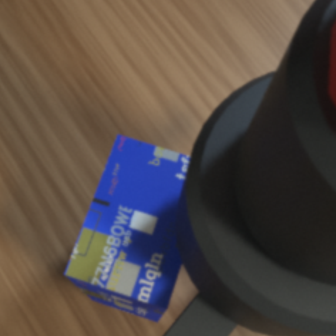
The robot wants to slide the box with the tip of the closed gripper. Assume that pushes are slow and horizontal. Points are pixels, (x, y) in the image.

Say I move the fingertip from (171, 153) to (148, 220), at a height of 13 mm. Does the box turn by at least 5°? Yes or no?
No
